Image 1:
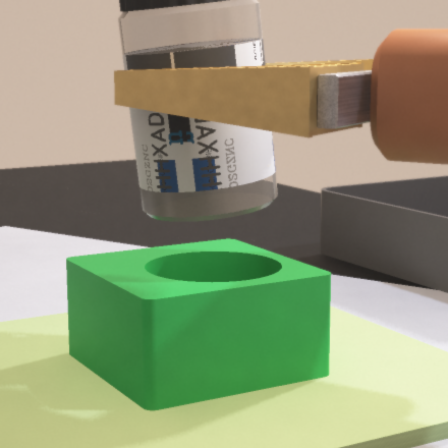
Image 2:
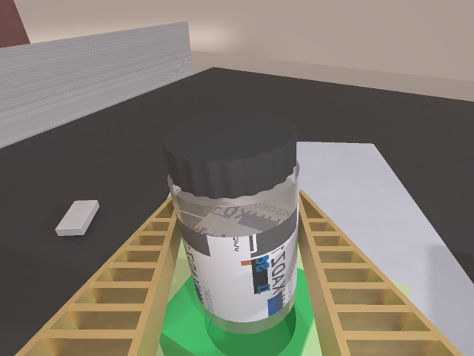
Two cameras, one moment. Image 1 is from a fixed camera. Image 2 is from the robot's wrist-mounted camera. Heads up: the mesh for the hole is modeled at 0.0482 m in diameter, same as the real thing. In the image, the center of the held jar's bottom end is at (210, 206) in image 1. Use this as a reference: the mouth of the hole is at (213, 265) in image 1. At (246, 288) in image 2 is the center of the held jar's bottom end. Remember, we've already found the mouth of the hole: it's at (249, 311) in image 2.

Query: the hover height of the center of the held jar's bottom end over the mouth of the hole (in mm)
21.4 mm

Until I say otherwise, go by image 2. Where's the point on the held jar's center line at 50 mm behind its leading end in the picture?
(237, 204)

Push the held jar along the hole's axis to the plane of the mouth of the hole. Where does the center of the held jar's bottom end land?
(246, 312)

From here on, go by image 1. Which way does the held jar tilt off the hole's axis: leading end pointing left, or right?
right

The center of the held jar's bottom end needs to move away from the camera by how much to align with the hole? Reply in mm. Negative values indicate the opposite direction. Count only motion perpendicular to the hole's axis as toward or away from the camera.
1.9

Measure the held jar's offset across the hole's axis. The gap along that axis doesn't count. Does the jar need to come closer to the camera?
No.

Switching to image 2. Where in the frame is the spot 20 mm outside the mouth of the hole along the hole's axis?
(250, 289)

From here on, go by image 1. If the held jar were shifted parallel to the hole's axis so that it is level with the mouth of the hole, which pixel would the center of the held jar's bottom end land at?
(210, 267)

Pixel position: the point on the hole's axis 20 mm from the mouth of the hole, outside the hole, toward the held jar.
(213, 209)

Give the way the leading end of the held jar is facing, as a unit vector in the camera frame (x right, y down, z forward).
[0.11, 0.96, 0.24]

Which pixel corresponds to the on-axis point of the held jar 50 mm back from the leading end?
(194, 60)

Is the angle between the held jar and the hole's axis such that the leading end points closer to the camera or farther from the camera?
farther

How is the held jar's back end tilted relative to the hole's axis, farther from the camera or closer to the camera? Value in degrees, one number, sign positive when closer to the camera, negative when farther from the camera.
2.2

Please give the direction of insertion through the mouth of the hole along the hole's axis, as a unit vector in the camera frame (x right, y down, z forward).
[0.00, 0.98, 0.20]

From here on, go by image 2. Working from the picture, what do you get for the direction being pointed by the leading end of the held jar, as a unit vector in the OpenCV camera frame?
[0.09, 0.86, 0.51]

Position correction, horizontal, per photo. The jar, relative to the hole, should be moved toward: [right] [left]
Right

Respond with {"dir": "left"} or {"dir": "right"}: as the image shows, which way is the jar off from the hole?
{"dir": "left"}
